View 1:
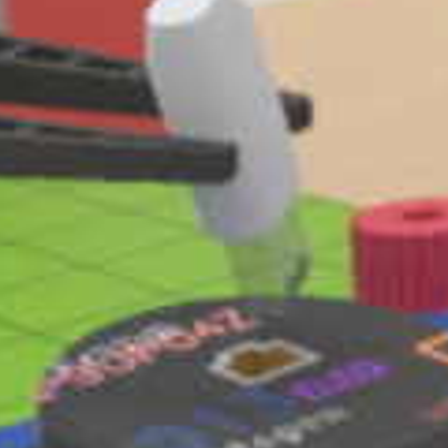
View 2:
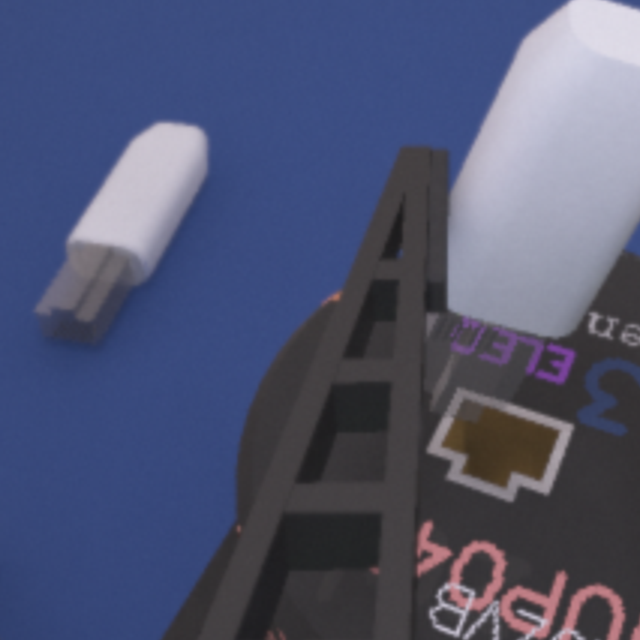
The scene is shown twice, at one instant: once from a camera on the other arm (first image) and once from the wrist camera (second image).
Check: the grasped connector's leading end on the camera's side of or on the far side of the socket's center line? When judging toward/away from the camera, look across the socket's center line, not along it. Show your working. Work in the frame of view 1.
View 1: tip at (280, 289), socket at (264, 362)
View 2: tip at (454, 372), socket at (501, 438)
Let g be the gap along the axis, d the offset away from view 1's camera, and s the offset to the right in view 1
s ≈ 2.5 mm
In view 1 it looks 10.6 mm out along the axis: 0.92 g + 0.39 d = 10.6
In view 2 it looks -5.2 mm across the axis (right is positive): -0.89 d - 0.45 s = -5.2
Solving: g = 9.6 mm, d = 4.6 mm
Answer: far side
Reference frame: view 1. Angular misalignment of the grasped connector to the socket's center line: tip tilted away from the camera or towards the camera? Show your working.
If it were straight, the grasped connector would be seen about 69° from end-on
It's seen about 54° from end-on
Its rear end leans 69 - 54 = 15° towards the camera, so its tip points away from the camera
Answer: away
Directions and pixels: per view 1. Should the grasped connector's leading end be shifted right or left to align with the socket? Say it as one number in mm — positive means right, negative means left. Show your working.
Tip at (280, 289), socket at (264, 362)
Gap along the axis ≈ 9.6 mm
Pushed straight in, it lands at (281, 350)
Its miss has a component of 16.9 px right
Scale that way ≈ 6.84 px/mm
Offset = 16.9 / 6.84 = 2.5 mm
Answer: -2.5
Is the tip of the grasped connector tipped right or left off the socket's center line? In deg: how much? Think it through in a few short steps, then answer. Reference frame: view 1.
Tip at (280, 289)
30 mm back along its center line: (226, 119)
If it were straight, that would be at (278, 87)
The difference has a component of 51.8 px left
At about 7.26 px/mm, that's 51.8 / 7.26 = 7.1 mm
Its rear end leans asin(7.1 / 30) = 14° that way, so its tip points right
Answer: right, 14°
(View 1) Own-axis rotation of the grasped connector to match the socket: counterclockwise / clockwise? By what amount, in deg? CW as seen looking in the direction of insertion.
clockwise, 22°
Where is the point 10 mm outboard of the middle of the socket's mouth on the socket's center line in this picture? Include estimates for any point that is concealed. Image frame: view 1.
(263, 298)
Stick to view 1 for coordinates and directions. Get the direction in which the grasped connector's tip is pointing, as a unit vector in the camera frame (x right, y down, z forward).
[0.27, 0.73, 0.63]
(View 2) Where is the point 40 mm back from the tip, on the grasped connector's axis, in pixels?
(594, 109)
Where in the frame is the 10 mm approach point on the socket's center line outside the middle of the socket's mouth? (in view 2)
(501, 371)
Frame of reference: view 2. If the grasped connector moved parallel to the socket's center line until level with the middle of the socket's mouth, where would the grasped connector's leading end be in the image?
(455, 436)
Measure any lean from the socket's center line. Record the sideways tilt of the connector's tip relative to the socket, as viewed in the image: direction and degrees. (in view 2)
Left, 20°
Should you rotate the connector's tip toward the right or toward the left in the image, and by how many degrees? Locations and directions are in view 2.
Toward the right, 20°
